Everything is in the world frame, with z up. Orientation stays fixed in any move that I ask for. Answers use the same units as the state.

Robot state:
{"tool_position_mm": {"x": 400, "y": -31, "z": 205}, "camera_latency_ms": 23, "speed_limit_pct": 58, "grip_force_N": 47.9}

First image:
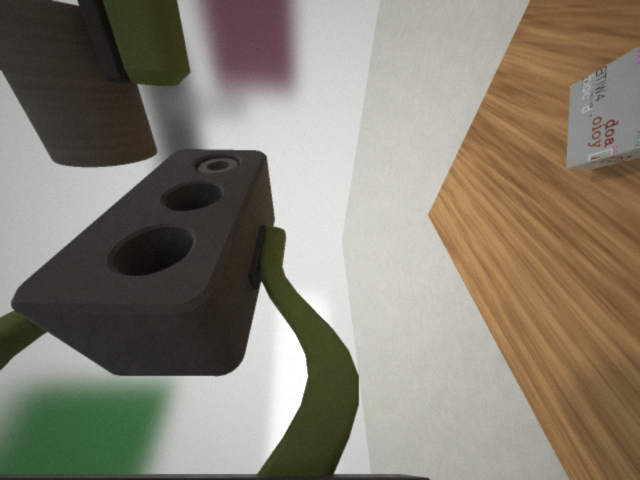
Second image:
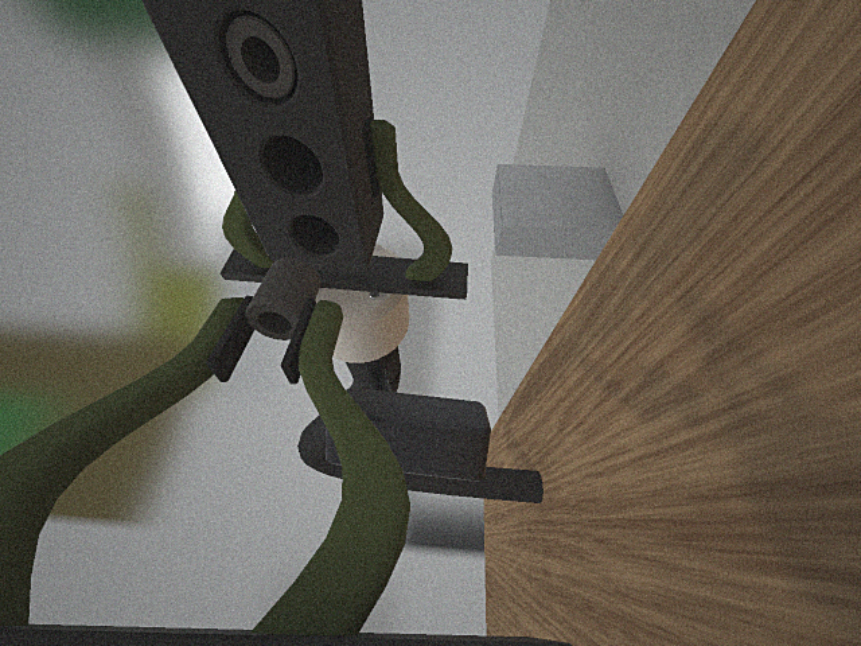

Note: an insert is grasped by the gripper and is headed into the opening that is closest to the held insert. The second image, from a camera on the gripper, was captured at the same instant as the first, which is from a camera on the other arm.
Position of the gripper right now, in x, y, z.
{"x": 400, "y": -31, "z": 205}
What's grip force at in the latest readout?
47.9 N
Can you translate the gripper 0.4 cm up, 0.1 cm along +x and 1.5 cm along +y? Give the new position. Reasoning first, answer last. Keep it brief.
Now at {"x": 400, "y": -31, "z": 205}
Move by {"x": 1, "y": 15, "z": 4}
x: 400 + 1 = 401
y: -31 + 15 = -16
z: 205 + 4 = 209
Final answer: {"x": 401, "y": -16, "z": 209}
